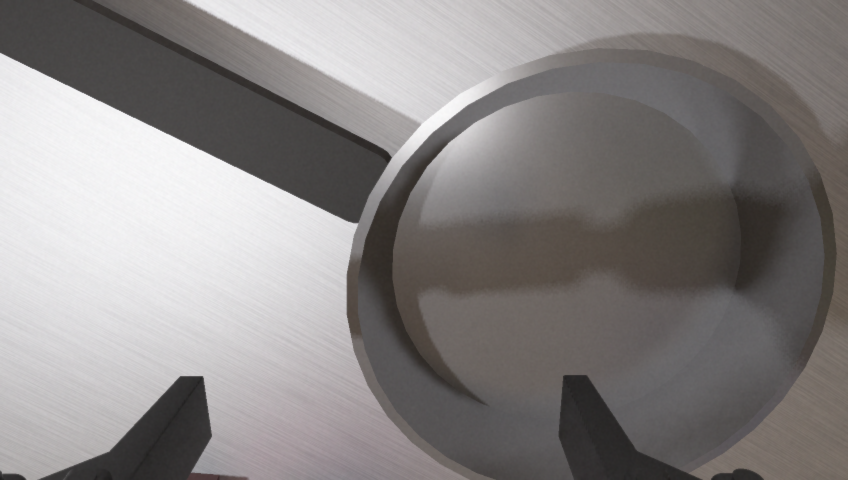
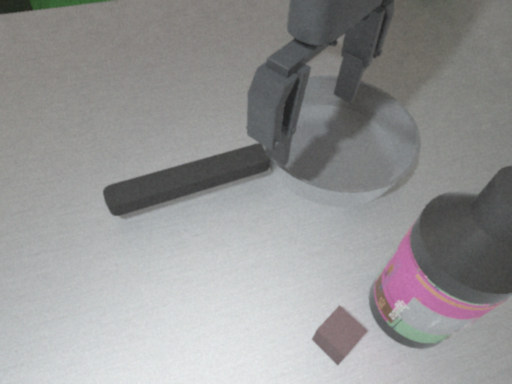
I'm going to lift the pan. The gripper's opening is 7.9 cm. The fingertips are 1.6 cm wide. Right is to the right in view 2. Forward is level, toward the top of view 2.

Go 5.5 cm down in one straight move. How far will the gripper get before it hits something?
All the way
